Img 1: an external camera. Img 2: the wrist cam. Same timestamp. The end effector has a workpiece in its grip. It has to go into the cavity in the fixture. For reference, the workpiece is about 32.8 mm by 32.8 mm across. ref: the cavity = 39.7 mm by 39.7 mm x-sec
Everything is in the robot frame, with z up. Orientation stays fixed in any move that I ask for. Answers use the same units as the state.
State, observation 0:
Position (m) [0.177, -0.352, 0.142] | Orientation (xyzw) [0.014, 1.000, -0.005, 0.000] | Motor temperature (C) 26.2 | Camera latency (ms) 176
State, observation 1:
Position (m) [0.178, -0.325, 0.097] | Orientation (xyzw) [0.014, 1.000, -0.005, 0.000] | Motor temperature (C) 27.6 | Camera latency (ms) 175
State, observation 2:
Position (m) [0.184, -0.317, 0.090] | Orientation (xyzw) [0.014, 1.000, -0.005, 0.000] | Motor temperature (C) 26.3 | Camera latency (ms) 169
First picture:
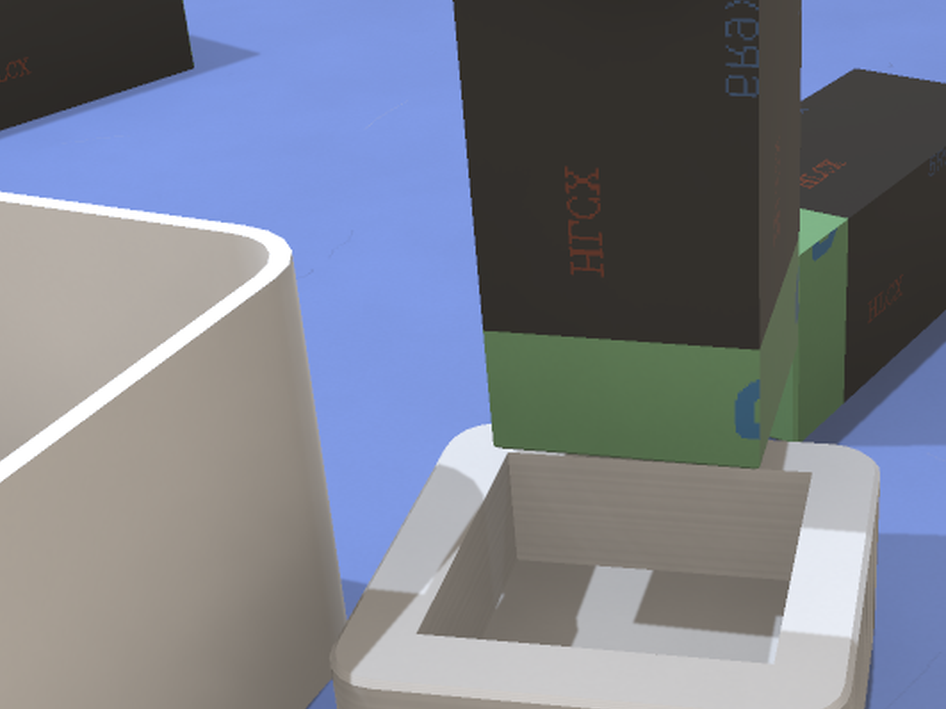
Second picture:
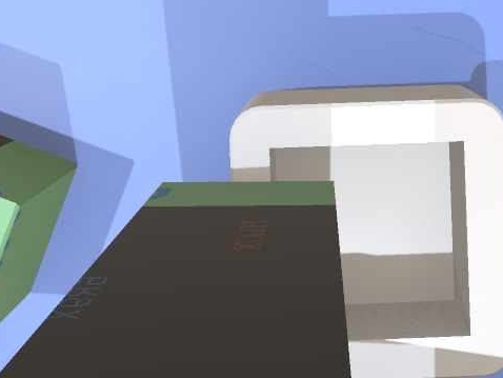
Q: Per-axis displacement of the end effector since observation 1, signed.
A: [0.006, 0.008, -0.007]

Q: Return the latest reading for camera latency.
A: 169 ms
